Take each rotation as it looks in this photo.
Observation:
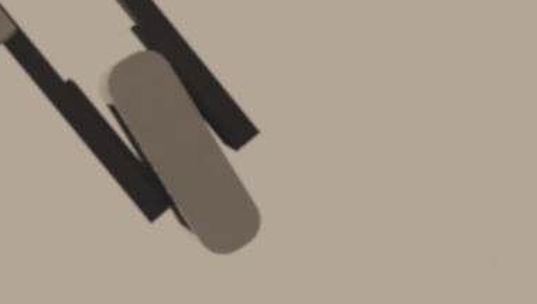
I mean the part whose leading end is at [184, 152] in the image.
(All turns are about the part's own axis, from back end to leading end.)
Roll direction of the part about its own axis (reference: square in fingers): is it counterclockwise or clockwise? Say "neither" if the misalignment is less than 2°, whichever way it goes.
clockwise
